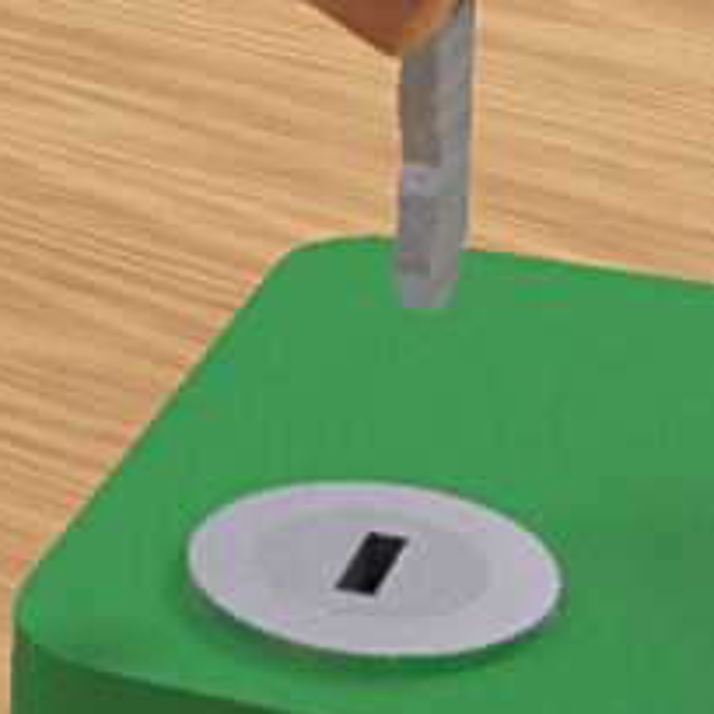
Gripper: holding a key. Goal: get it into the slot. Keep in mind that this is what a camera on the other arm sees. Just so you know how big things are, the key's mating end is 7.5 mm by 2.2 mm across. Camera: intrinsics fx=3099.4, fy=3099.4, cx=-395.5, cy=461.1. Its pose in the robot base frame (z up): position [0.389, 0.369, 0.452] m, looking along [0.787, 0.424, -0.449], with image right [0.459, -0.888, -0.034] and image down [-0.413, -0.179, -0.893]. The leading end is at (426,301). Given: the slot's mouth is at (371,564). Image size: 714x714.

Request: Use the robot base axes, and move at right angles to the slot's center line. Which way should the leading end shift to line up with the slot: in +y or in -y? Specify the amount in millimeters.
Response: 0.6 mm +y
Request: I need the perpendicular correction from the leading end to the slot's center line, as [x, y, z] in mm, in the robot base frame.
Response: [-5.6, 0.6, 0.0]
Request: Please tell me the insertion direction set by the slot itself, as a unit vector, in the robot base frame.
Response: [0.00, 0.00, -1.00]
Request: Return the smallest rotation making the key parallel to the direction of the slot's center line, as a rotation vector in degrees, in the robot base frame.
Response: [3, 2, 0]
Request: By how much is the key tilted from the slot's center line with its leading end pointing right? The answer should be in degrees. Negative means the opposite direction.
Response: 3
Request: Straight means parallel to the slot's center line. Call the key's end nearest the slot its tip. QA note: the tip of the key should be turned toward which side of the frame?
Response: Left
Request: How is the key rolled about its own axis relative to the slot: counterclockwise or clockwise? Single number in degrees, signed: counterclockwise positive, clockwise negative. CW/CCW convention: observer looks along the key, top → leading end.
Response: -4
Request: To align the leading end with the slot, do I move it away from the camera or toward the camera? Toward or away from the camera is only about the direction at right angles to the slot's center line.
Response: toward
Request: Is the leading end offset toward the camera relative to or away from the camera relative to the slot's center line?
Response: away
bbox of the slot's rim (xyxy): [332, 531, 409, 598]
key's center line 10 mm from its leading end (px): (431,139)
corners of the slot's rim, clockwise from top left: (368,531), (409,539), (375,598), (332,589)
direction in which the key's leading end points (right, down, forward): [0.10, 0.88, 0.46]
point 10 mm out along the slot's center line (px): (385,409)
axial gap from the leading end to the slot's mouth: 14.5 mm
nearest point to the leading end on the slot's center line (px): (391,337)
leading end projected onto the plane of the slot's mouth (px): (405,524)
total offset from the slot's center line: 5.6 mm
